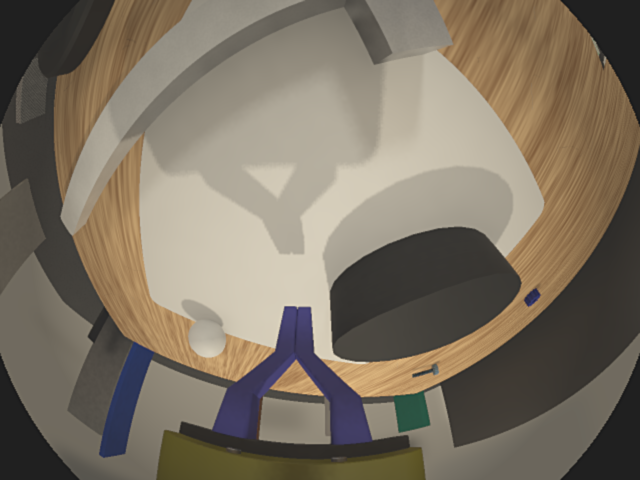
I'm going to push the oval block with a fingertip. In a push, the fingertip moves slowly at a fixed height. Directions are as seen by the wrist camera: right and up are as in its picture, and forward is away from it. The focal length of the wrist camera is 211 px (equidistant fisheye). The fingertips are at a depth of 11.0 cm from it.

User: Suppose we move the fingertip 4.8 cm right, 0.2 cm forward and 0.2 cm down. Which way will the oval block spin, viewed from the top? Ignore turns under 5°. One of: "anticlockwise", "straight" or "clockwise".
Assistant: straight

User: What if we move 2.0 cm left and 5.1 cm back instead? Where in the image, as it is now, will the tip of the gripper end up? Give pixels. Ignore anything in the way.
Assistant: (225, 357)

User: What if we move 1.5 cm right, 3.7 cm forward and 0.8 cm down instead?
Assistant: (324, 306)

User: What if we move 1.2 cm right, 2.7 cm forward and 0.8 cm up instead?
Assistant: (320, 287)
